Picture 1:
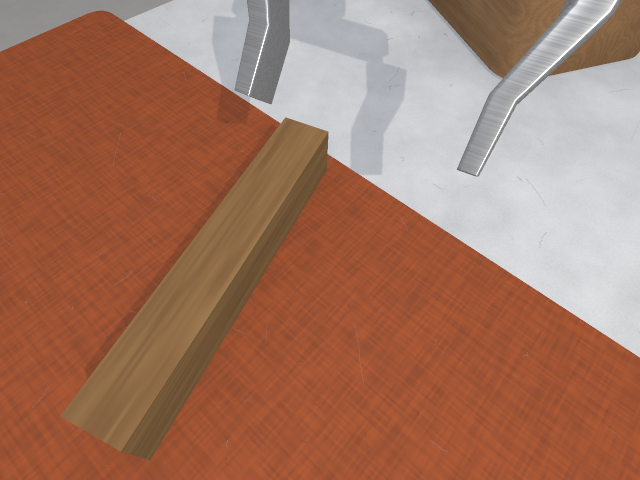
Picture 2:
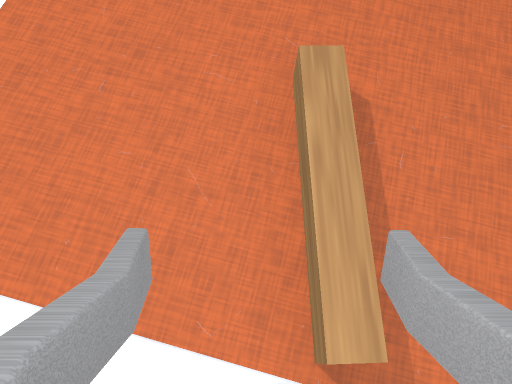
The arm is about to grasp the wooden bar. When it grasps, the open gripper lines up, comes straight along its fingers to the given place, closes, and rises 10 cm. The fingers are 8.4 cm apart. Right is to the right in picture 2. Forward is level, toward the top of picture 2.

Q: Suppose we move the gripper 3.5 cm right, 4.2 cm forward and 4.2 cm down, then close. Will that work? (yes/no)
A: yes

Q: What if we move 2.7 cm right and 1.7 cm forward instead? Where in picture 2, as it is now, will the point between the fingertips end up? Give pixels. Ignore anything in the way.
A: (338, 213)

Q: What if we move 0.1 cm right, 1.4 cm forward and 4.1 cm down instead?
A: (265, 245)
